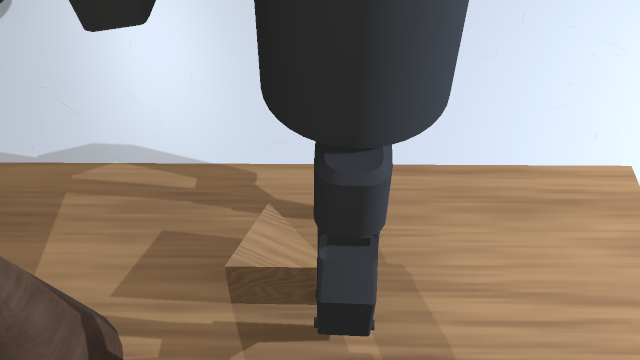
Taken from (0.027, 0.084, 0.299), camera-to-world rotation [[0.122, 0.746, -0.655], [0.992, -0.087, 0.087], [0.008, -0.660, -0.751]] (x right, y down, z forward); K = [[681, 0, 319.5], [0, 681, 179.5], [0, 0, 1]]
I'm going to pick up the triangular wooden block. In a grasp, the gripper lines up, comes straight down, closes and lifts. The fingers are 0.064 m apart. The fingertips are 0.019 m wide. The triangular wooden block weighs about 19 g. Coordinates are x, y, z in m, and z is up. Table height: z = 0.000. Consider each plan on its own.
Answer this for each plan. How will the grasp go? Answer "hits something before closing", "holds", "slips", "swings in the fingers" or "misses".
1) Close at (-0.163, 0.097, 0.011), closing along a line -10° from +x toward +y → holds
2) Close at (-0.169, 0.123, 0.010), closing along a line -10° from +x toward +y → holds
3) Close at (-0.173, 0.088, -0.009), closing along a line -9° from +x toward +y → hits something before closing
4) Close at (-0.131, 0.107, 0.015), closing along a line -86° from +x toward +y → misses
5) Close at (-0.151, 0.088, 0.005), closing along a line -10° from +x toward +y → hits something before closing
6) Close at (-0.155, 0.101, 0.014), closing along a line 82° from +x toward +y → hits something before closing
